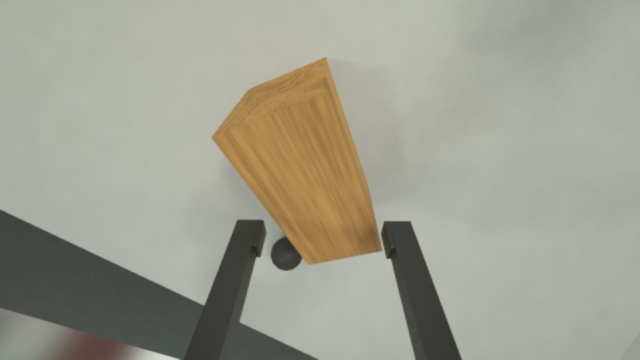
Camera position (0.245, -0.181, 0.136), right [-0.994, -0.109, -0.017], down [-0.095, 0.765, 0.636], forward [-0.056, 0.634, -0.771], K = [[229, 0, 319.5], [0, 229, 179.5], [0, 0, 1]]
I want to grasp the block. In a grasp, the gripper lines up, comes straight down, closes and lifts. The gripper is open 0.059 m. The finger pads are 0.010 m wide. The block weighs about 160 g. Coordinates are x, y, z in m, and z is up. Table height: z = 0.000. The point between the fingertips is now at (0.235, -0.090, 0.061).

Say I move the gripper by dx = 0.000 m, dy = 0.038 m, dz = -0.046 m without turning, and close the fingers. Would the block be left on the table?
Yes
